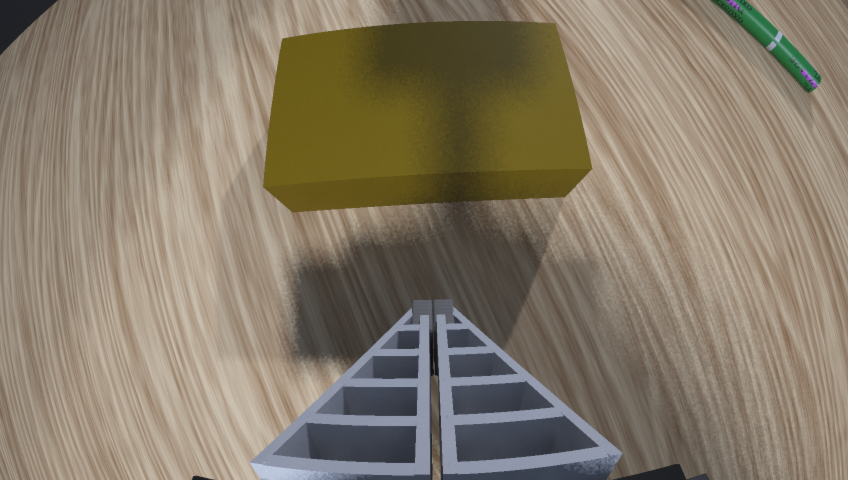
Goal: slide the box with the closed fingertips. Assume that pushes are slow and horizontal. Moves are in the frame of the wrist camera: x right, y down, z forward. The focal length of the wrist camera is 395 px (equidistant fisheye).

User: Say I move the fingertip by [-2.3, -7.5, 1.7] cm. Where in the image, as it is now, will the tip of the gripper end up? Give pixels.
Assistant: [367, 107]

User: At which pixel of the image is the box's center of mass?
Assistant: [423, 110]

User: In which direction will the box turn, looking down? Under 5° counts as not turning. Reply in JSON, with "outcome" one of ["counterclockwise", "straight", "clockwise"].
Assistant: {"outcome": "clockwise"}
